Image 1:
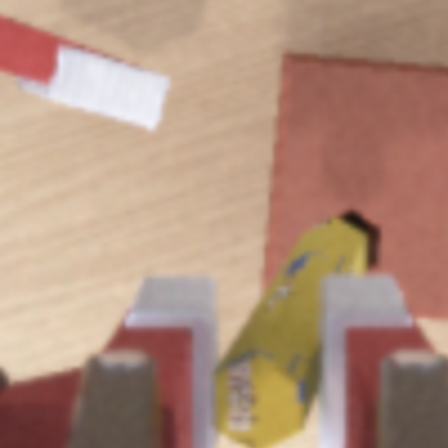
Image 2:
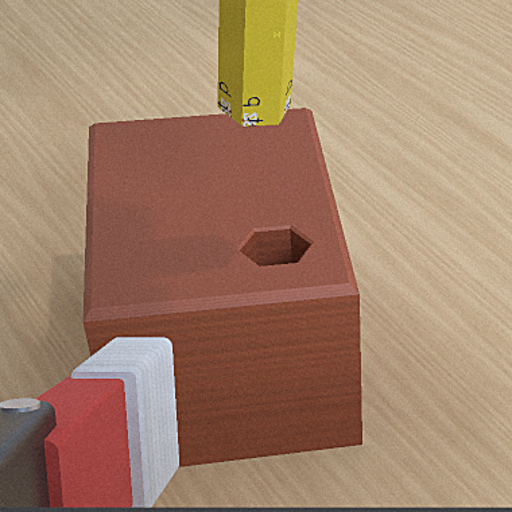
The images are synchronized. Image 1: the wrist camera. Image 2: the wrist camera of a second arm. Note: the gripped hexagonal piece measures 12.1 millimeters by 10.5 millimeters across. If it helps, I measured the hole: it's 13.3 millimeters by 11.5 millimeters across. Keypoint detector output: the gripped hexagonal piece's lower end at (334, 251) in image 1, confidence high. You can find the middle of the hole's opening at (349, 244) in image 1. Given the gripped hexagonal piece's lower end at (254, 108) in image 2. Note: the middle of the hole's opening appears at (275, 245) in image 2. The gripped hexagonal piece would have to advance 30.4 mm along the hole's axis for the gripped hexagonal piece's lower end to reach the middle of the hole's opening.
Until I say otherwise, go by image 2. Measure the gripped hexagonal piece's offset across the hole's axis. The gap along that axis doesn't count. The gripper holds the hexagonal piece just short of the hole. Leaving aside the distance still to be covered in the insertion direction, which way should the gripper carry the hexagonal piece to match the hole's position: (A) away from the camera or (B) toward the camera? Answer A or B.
A
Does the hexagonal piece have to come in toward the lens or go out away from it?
out
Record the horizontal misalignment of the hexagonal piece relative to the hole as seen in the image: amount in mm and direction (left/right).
1.7 mm left
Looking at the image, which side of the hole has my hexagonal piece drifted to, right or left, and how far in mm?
Left, 1.7 mm
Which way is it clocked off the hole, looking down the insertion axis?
Counterclockwise
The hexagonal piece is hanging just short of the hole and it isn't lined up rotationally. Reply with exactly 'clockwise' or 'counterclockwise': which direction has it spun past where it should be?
counterclockwise
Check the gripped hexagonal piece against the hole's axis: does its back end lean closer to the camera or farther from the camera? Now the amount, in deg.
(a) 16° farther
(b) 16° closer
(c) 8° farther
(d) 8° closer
d
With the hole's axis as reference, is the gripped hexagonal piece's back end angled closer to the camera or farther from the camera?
Closer
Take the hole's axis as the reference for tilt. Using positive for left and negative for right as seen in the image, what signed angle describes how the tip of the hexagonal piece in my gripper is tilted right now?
6°
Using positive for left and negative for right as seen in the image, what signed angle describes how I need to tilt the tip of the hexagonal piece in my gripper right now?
-6°
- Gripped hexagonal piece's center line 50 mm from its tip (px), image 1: (296, 325)
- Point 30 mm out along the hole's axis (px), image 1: (360, 264)
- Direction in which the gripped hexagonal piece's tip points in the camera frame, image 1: [0.15, -0.27, 0.95]
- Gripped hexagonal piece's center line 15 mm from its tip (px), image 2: (257, 27)
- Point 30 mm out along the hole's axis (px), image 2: (263, 96)
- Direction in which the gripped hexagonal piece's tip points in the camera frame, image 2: [-0.15, 0.64, 0.75]
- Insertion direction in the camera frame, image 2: [-0.03, 0.74, 0.67]
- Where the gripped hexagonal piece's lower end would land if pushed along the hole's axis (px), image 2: (267, 260)
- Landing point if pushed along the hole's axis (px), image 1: (326, 232)
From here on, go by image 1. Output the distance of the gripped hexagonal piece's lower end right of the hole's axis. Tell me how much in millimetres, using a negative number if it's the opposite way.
-4.5
